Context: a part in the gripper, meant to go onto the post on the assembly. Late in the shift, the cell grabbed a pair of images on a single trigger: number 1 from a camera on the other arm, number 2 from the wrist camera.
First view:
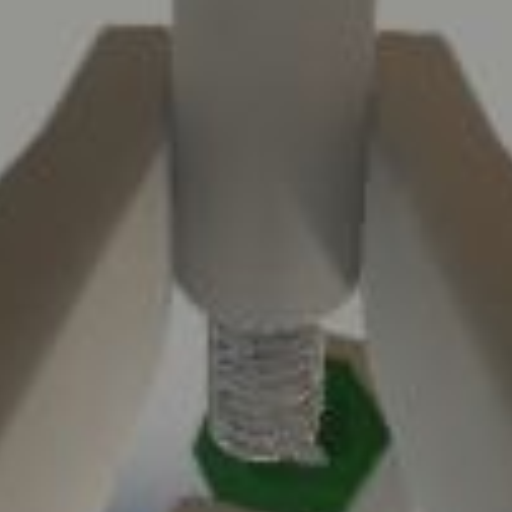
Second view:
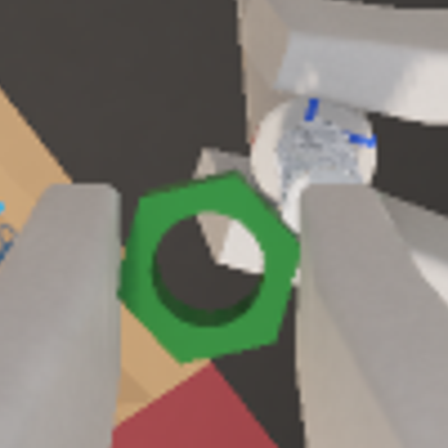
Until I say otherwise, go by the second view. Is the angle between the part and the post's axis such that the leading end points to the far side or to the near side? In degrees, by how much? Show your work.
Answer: Leading end at (210,256)
10 mm back along its center line: (207,272)
If it were straight, that would be at (210,301)
The difference has a component of 27.3 px to the near side
At about 9.91 px/mm, that's 27.3 / 9.91 = 2.8 mm
Its tail end leans asin(2.8 / 10) = 16° that way, so its leading end points to the far side
=> Far side, 16 degrees
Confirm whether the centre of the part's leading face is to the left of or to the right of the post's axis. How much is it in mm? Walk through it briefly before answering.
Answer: Leading end at (210,256), post at (325,209)
Gap along the axis ≈ 11.6 mm
Pushed straight on, it lands at (210,212)
Its miss has a component of 115.4 px left
Scale that way ≈ 9.15 px/mm
Offset = 115.4 / 9.15 = 12.6 mm
=> Left, 12.6 mm
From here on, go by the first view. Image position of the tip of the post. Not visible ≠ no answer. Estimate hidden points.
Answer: (263,419)
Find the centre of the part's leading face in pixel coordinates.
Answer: (304,414)
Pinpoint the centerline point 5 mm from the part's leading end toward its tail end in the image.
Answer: (289,446)
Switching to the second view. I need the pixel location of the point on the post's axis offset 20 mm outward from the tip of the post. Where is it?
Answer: (344,290)
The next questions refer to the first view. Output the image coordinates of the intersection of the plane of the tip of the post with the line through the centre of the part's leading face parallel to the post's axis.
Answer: (307,322)
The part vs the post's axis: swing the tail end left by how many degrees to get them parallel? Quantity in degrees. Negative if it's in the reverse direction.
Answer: -15
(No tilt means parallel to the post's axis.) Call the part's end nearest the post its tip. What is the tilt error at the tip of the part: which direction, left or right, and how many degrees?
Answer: Right, 15°
